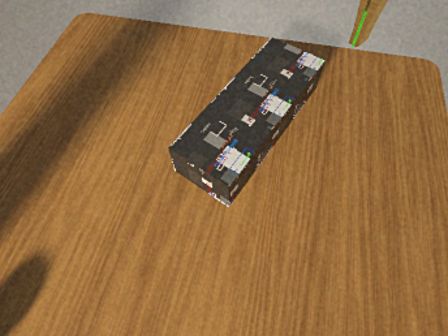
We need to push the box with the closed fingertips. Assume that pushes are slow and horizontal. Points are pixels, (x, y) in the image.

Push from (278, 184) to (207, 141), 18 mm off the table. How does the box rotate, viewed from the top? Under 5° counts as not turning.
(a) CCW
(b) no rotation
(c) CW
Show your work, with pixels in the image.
In the image, it goes mostly left.
The center of mass is at (252, 113).
The push's line passes below the center of mass.
Pushing left, below the center of mass, turns it clockwise.
Answer: c
